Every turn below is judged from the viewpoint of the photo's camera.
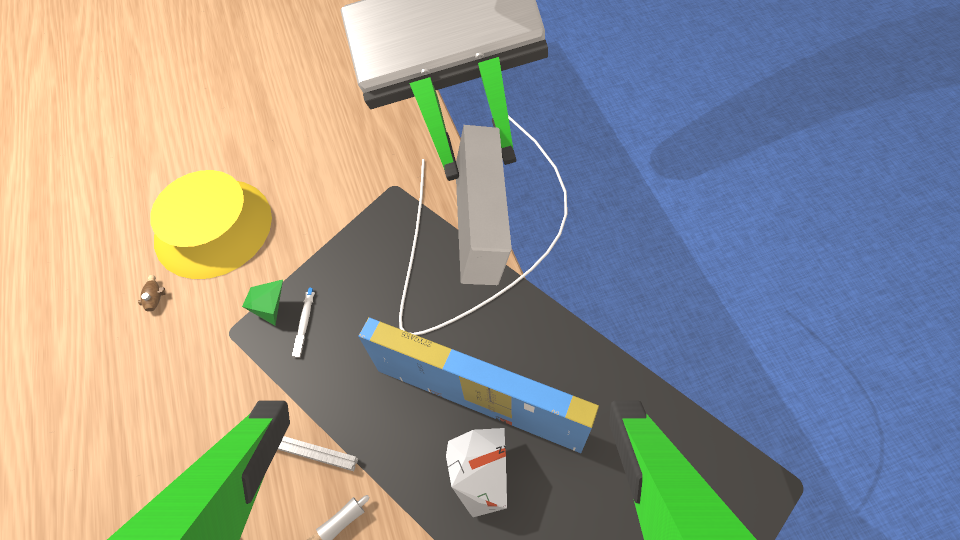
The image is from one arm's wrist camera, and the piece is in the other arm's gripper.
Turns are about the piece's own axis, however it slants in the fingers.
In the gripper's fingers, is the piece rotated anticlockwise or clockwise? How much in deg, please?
clockwise, 22°

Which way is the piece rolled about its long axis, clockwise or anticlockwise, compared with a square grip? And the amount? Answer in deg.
clockwise, 22°
